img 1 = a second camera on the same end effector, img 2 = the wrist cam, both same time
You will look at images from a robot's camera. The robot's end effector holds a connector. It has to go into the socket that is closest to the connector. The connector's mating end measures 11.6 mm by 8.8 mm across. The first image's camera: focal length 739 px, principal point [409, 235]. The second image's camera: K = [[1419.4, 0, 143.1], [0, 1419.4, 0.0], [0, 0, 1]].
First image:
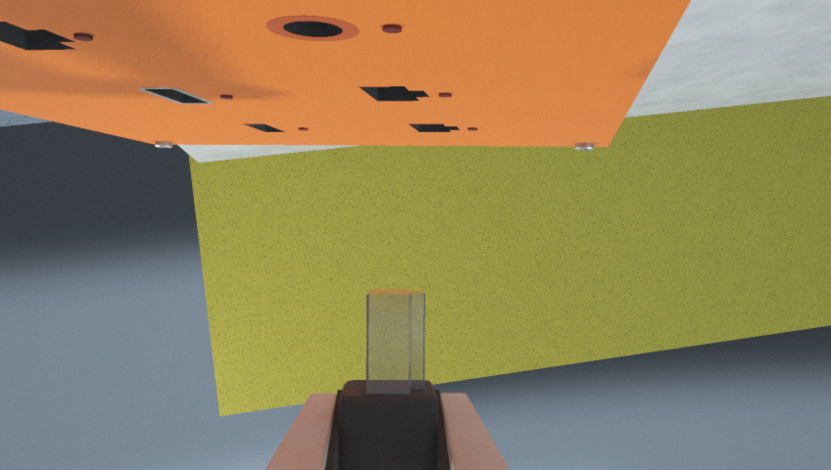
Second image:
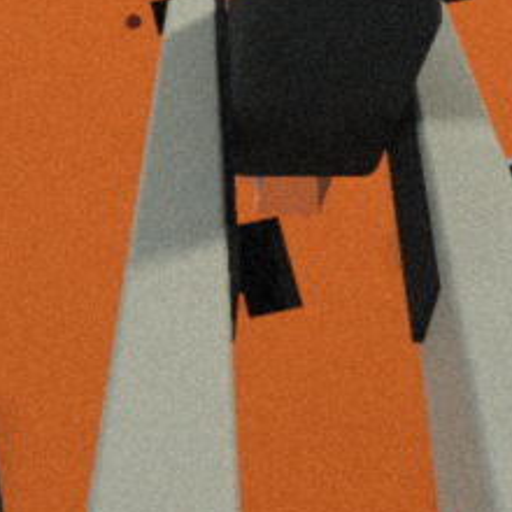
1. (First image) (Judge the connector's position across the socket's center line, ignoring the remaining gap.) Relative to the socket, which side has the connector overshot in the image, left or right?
Right

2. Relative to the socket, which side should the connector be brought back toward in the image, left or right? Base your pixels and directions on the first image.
Left

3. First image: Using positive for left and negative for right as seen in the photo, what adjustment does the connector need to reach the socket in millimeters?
+1 mm

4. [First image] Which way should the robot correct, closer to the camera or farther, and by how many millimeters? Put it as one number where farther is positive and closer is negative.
-2 mm

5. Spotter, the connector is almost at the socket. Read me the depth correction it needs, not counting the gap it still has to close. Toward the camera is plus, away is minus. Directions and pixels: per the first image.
+2 mm

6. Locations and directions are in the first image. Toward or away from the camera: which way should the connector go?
Toward the camera
